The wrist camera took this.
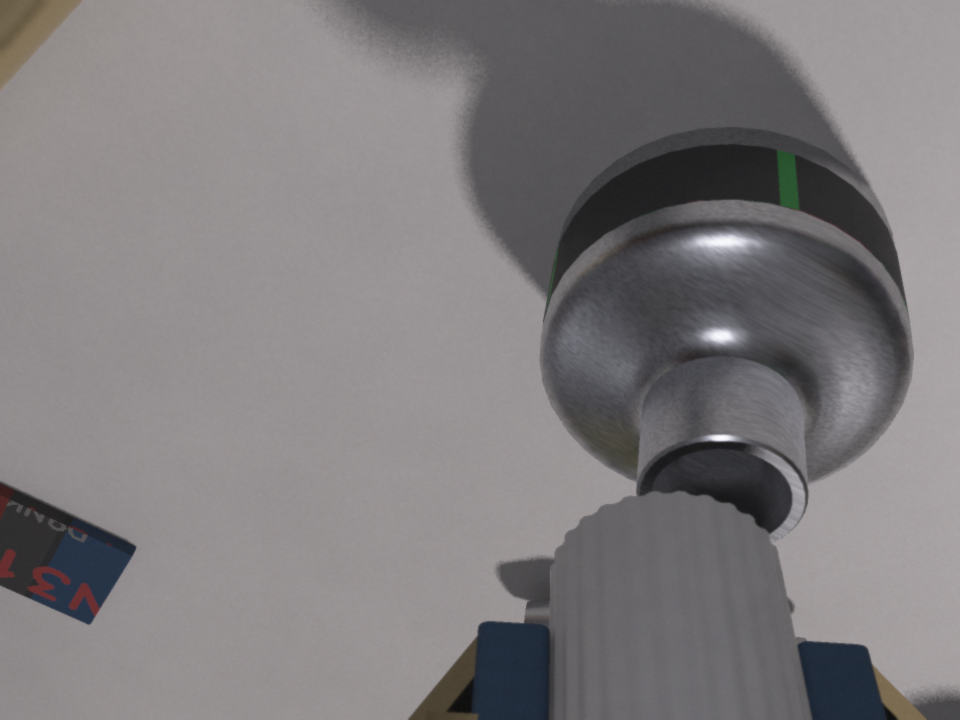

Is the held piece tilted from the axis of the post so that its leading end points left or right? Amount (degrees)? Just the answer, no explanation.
Left, 5.9°
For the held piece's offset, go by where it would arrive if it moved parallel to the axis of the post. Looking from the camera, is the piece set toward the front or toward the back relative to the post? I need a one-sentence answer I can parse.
It is set toward the back.
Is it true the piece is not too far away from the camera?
No
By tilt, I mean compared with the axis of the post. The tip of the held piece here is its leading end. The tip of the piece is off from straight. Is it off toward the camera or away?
away
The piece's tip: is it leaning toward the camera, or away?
away
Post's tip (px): [721, 499]
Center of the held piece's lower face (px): [664, 577]
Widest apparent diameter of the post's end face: 172 px
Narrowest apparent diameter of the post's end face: 117 px
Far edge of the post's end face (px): [718, 555]
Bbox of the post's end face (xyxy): [636, 437, 808, 555]
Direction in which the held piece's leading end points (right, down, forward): [0.05, -0.58, 0.82]
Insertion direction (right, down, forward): [0.14, -0.64, 0.76]
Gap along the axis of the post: 8.9 mm
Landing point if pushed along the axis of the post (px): [667, 509]
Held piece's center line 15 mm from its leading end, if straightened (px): [658, 711]
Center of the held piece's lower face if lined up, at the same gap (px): [721, 567]
